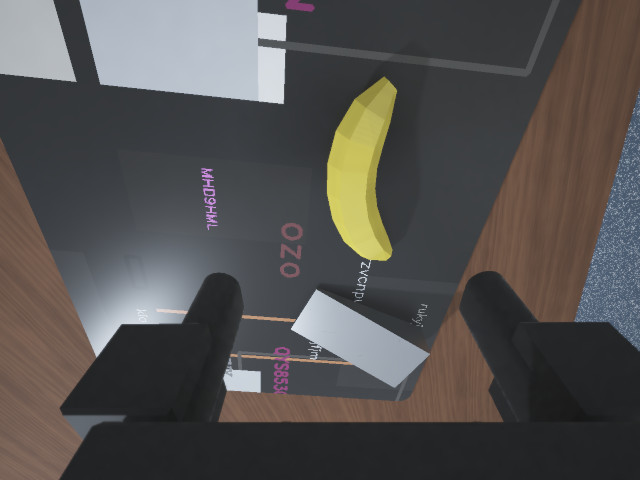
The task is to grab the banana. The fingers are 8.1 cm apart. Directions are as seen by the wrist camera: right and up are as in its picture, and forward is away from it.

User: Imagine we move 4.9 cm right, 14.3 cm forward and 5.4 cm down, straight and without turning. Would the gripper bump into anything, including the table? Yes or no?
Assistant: Yes
